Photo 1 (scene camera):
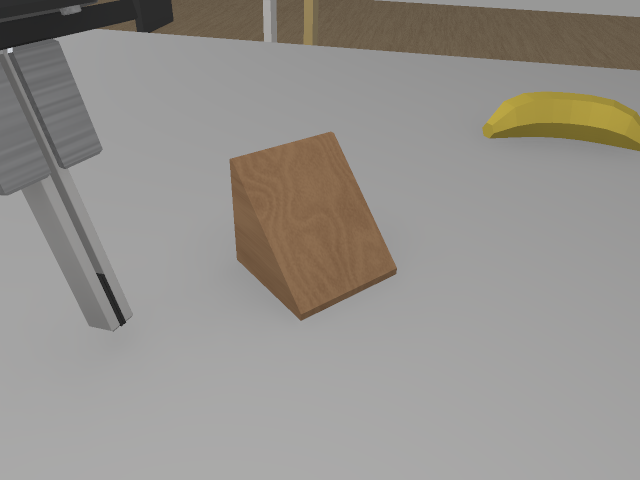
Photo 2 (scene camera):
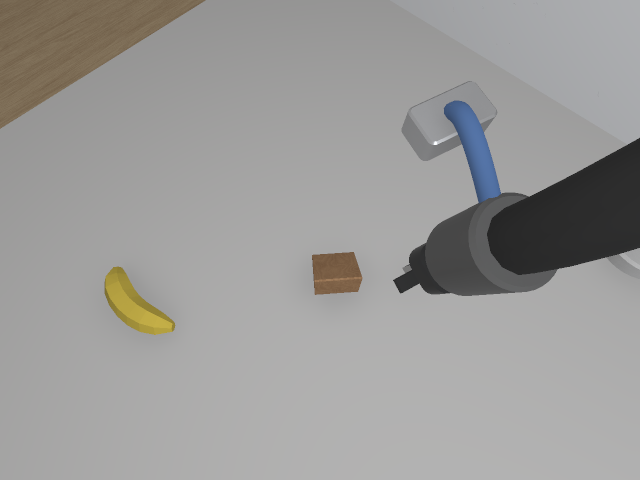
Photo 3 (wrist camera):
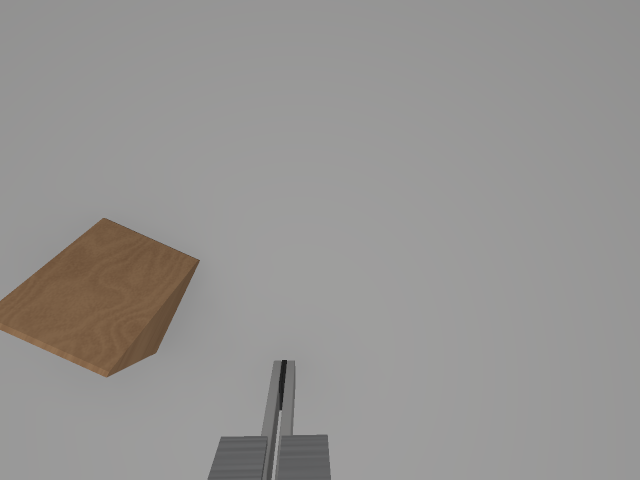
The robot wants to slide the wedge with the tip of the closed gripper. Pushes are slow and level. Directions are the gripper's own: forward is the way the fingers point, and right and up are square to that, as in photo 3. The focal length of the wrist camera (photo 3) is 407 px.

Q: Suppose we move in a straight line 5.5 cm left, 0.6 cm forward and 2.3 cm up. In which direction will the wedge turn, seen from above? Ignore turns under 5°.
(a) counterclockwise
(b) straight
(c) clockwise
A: b

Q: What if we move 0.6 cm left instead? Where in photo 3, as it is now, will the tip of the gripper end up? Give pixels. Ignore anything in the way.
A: (271, 372)
